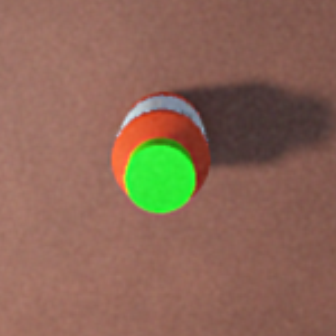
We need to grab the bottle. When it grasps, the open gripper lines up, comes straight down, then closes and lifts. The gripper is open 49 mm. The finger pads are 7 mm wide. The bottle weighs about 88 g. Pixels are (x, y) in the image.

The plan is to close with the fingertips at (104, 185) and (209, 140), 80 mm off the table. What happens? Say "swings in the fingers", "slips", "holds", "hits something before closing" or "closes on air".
holds
